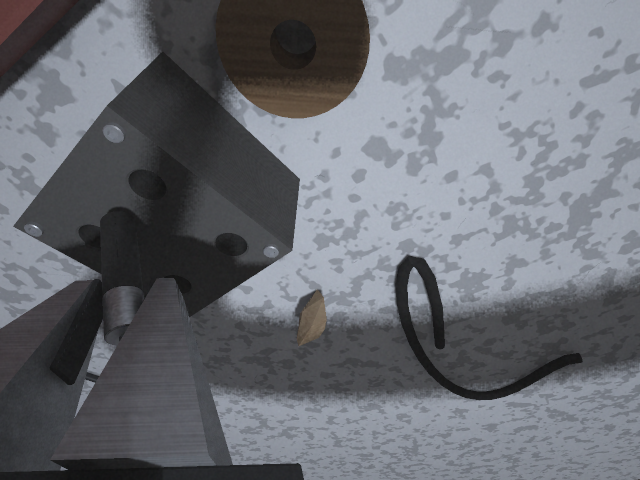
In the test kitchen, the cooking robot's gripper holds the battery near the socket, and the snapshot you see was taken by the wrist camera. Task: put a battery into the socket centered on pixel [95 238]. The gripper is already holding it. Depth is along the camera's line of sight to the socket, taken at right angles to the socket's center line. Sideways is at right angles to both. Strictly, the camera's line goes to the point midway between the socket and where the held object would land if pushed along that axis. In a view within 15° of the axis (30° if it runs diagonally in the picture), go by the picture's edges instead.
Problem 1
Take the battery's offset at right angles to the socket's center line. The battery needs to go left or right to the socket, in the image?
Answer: Left
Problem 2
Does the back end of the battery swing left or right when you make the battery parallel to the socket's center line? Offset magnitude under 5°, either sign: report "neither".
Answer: left
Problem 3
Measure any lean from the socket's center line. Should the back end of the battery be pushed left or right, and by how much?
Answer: Left, 22°
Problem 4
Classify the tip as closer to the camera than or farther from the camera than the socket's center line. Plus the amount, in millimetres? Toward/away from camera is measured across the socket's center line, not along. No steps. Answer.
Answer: closer, 17.7 mm
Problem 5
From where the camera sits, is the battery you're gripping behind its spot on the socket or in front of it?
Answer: In front
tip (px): (118, 222)
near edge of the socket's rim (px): (100, 229)
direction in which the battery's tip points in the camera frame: [-0.37, -0.72, 0.59]
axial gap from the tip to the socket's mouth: 4.0 mm
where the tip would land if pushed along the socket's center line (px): (122, 214)
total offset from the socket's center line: 18.0 mm
